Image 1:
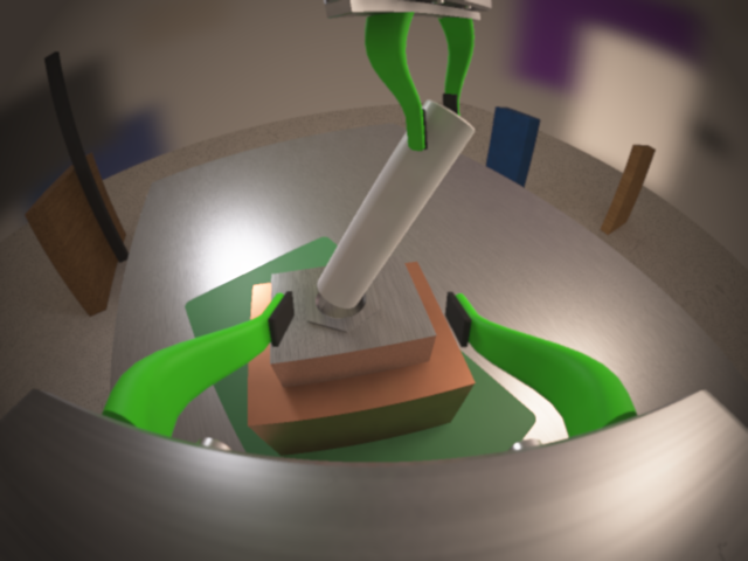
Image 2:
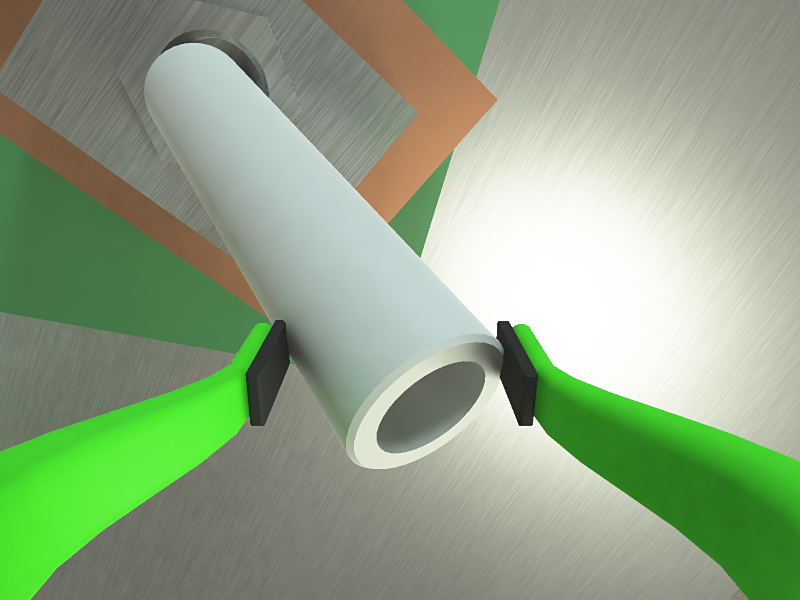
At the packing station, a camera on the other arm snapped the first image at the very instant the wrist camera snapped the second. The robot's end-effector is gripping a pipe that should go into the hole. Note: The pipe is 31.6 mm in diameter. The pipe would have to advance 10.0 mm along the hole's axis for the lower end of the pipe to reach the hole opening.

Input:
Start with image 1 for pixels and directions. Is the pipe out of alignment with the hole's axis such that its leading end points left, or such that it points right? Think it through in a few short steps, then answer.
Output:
Leading end at (337, 291)
50 mm back along its center line: (373, 235)
If it were straight, that would be at (331, 232)
The difference has a component of 42.4 px right
At about 1.65 px/mm, that's 42.4 / 1.65 = 25.7 mm
Its back end leans asin(25.7 / 50) = 31° that way, so its leading end points left
=> Left

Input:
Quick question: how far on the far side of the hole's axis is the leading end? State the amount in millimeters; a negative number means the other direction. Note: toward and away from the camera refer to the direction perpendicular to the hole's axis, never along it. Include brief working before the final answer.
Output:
Leading end at (337, 291), hole at (340, 299)
Gap along the axis ≈ 10.0 mm
Pushed straight in, it lands at (339, 301)
Its miss has a component of 2.3 px toward the camera
Scale that way ≈ 1.01 px/mm
Offset = 2.3 / 1.01 = 2.3 mm
=> -2.3

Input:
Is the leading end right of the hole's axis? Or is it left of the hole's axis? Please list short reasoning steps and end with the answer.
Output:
Leading end at (337, 291), hole at (340, 299)
Gap along the axis ≈ 10.0 mm
Pushed straight in, it lands at (339, 301)
Its miss has a component of 2.0 px left
Scale that way ≈ 1.37 px/mm
Offset = 2.0 / 1.37 = 1.5 mm
=> Left

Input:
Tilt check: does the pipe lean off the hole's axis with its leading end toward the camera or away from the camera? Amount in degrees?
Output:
Toward, 5°
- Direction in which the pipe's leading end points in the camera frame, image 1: [-0.50, 0.72, 0.48]
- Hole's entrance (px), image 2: (212, 91)
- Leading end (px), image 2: (197, 95)
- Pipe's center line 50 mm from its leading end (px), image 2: (252, 167)
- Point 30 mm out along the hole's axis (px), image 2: (191, 97)
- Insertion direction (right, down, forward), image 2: [-0.12, -0.40, 0.91]
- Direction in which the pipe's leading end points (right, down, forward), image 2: [-0.51, -0.61, 0.60]
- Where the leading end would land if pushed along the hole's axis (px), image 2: (204, 93)
